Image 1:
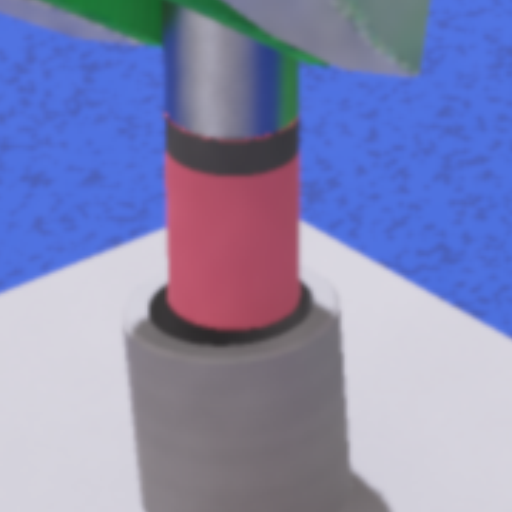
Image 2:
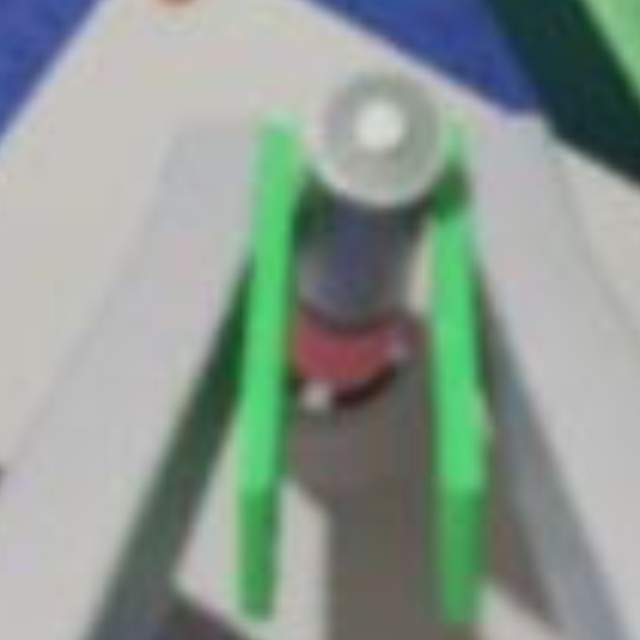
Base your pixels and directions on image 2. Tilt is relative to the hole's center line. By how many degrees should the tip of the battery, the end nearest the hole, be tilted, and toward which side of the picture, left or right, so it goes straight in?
4° to the right
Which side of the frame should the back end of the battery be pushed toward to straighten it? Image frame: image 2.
Left
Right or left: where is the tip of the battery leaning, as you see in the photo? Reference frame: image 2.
left
